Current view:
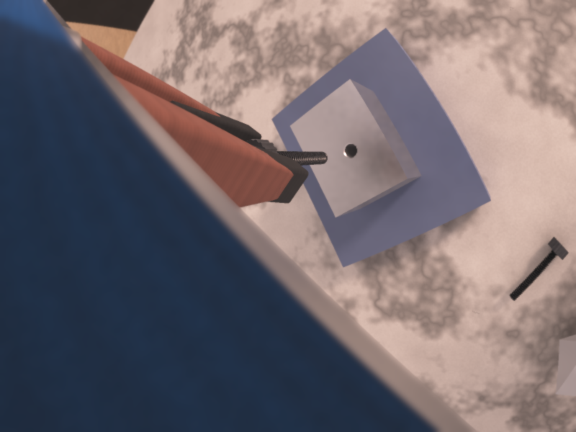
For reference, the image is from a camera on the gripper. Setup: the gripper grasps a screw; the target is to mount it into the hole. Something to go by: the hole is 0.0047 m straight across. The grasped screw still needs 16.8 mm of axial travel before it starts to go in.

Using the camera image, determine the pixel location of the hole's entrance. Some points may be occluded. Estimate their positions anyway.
(350, 150)
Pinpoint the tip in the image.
(322, 157)
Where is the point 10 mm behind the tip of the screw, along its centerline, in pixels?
(304, 158)
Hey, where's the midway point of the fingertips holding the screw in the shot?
(266, 161)
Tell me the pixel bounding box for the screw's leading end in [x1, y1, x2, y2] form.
[317, 151, 327, 164]
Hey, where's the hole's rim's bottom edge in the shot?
(350, 157)
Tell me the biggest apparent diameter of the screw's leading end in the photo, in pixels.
13
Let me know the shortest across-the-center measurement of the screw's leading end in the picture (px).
11
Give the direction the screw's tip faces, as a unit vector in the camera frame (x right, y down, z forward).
[0.60, -0.17, 0.78]
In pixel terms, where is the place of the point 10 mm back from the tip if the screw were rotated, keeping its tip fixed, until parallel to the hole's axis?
(304, 158)
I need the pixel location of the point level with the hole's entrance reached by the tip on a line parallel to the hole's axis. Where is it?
(346, 158)
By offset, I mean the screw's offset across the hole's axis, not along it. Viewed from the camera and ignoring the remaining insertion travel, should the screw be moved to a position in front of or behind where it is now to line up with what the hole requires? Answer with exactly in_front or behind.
in_front
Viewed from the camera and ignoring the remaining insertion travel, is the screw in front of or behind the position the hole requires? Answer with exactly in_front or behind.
behind
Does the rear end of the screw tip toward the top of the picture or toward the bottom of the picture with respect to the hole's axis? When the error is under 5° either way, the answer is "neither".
neither
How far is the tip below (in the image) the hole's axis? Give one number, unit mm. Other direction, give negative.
3
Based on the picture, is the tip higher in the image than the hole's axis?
No
